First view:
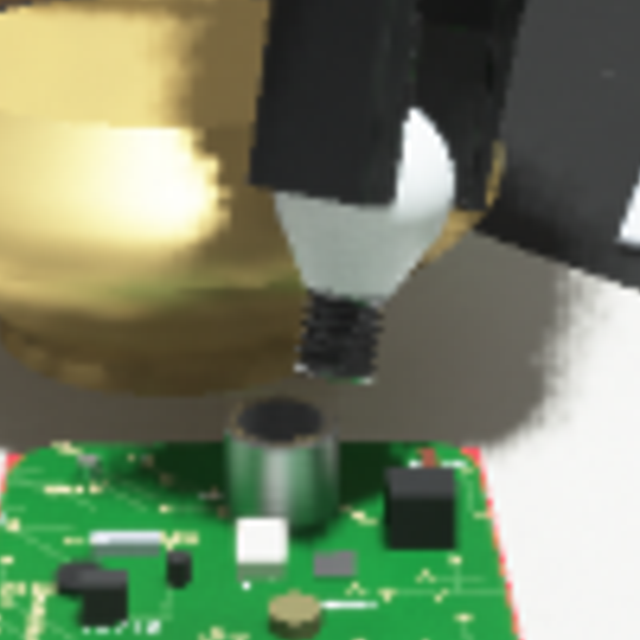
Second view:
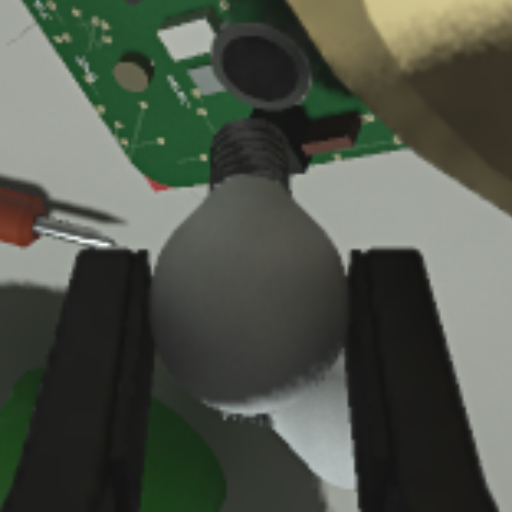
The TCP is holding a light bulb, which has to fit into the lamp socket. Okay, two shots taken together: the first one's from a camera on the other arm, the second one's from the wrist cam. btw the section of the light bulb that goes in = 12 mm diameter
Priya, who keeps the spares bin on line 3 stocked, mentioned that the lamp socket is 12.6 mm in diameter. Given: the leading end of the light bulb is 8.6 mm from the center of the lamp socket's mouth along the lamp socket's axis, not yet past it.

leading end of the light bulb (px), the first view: [333, 374]
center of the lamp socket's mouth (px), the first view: [281, 420]
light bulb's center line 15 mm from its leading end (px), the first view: [350, 269]
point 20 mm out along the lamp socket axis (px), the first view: [282, 292]
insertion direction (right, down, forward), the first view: [-0.02, 0.92, 0.39]
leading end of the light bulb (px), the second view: [249, 145]
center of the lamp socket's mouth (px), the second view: [259, 68]
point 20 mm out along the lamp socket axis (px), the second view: [212, 159]
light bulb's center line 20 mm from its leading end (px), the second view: [249, 254]
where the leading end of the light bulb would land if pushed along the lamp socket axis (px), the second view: [267, 107]
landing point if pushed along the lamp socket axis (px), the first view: [332, 428]
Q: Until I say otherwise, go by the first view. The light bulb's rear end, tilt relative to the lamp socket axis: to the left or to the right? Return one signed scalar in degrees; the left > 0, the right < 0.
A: -8
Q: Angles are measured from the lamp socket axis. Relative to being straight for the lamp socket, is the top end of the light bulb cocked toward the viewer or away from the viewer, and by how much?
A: Away from the viewer, 18°
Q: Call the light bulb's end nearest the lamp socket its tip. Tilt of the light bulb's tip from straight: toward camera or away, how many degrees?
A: Toward, 18°
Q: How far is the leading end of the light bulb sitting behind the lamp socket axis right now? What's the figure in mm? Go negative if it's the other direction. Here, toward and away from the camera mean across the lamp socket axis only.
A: -2.3
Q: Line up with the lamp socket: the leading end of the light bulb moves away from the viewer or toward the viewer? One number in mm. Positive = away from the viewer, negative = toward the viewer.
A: 2.3
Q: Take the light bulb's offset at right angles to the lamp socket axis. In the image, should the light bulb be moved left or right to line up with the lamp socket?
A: Left
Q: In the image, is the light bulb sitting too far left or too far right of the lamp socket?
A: Right
